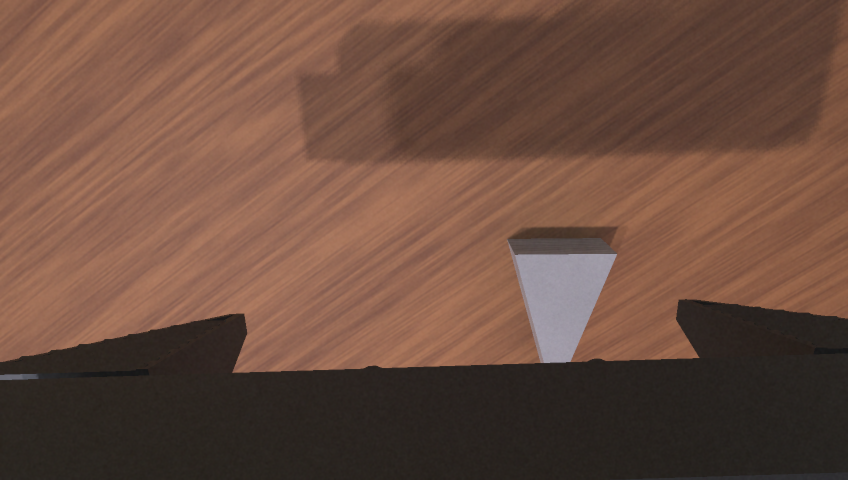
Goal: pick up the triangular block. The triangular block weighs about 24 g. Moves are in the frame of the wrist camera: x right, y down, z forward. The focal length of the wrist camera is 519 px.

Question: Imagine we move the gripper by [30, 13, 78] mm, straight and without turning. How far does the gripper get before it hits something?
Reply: All the way

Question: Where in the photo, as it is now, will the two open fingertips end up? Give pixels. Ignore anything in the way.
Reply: [386, 324] and [655, 316]

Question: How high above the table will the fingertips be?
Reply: 25 mm

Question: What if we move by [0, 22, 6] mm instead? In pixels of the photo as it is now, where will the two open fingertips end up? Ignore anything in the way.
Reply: [253, 404] and [666, 392]

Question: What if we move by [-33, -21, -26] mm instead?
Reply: [32, 240] and [574, 222]

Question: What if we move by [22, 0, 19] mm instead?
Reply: [345, 312] and [721, 300]

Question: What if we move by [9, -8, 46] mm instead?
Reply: [319, 278] and [637, 268]
